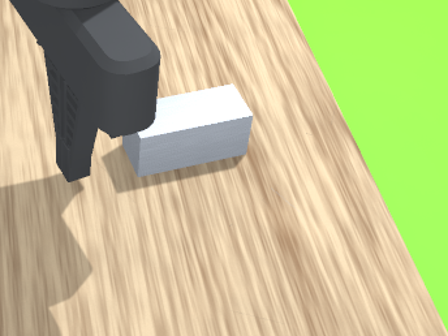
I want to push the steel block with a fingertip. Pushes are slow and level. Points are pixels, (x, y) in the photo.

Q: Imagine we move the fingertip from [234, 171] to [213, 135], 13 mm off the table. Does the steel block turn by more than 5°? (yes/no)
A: yes

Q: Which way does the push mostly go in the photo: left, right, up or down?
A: up
